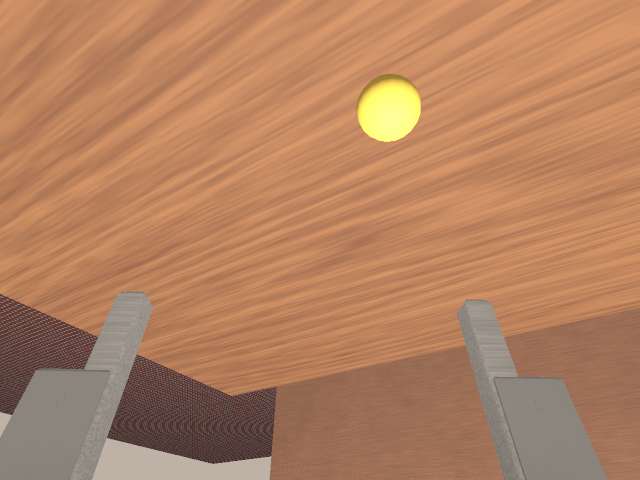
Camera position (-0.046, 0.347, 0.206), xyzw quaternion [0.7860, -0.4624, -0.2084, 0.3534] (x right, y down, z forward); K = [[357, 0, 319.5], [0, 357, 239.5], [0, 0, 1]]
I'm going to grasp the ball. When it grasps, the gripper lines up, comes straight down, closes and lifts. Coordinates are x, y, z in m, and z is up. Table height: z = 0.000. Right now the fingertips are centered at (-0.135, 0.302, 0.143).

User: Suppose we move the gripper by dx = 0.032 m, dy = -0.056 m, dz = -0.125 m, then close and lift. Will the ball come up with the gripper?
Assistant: Yes

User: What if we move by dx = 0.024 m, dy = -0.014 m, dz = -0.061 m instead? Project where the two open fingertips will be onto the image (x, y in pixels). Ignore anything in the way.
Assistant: (244, 148) and (486, 157)

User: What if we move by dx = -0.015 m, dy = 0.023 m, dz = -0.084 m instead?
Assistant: (152, 149) and (358, 157)

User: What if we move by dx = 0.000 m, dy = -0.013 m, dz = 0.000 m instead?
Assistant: (191, 306) and (486, 313)

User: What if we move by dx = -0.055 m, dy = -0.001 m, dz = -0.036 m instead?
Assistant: (157, 288) and (360, 293)

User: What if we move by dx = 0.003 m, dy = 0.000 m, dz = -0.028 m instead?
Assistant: (176, 227) and (446, 235)

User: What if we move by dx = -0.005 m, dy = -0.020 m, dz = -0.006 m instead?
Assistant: (210, 304) and (482, 310)

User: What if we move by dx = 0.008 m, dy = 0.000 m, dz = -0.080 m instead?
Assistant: (209, 138) and (428, 146)
